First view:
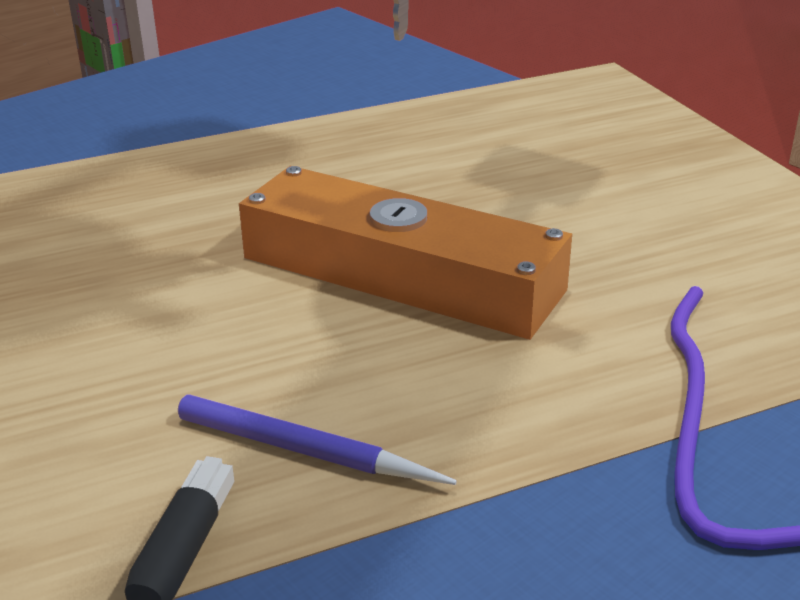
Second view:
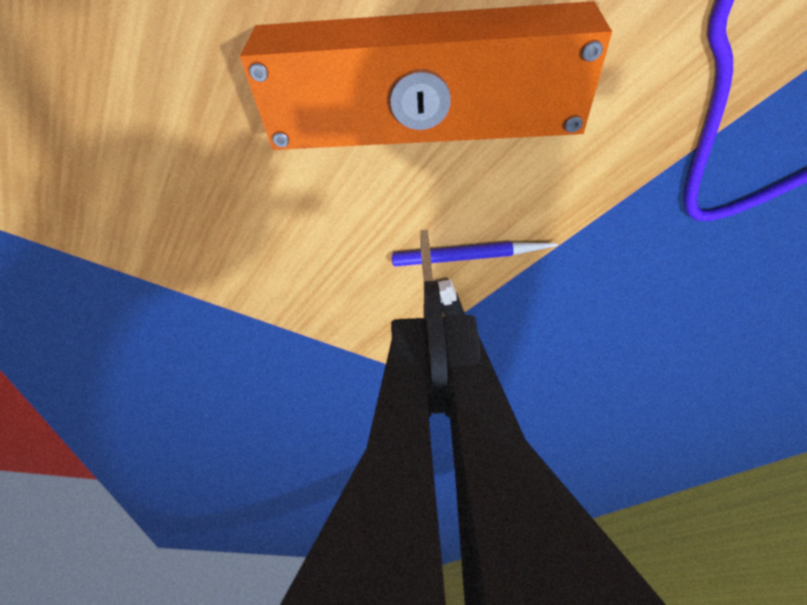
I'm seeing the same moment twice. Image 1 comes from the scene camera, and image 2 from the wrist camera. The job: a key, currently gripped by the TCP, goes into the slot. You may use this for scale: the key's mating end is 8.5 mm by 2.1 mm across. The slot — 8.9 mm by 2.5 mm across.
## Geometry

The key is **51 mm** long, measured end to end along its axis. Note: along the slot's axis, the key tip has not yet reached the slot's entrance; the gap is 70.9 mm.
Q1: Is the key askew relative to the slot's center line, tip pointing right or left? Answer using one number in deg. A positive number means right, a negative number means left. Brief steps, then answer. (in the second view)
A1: Tip at (423, 232)
50 mm back along its center line: (438, 398)
If it were straight, that would be at (424, 395)
The difference has a component of 13.5 px right
At about 4.58 px/mm, that's 13.5 / 4.58 = 2.9 mm
Its back end leans asin(2.9 / 50) = 3° that way, so its tip points left
Answer: -3

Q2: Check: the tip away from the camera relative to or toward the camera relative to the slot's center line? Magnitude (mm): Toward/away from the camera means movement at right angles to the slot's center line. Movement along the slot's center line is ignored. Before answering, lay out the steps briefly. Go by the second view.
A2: The second view: tip at (423, 232), slot at (420, 102)
The first view: tip at (399, 39), slot at (398, 211)
Let g be the gap along the axis, d the offset away from the second view's camera, and s the offset to the right in the second view
s ≈ 0.7 mm
In the second view it looks 33.8 mm out along the axis: 0.49 g + 0.87 d = 33.8
In the first view it looks 62.2 mm out along the axis: 0.88 g - 0.42 d - 0.24 s = 62.2
Solving: g = 70.5 mm, d = -0.8 mm
Answer: Toward, 0.8 mm

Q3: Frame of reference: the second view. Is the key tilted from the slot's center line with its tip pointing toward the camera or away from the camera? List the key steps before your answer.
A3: Tip at (423, 232)
50 mm back along its center line: (438, 398)
If it were straight, that would be at (424, 395)
The difference has a component of 3.0 px away from the camera
At about 1.96 px/mm, that's 3.0 / 1.96 = 1.5 mm
Its back end leans asin(1.5 / 50) = 2° that way, so its tip points toward the camera
Answer: Toward
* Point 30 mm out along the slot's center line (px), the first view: (397, 142)
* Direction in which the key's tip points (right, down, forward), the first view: [-0.03, 0.80, 0.60]
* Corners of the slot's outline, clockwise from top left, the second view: (416, 91), (423, 91), (424, 113), (417, 113)
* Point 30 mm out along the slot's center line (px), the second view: (420, 149)
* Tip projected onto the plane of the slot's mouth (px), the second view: (422, 100)
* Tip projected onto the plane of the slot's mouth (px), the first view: (401, 211)
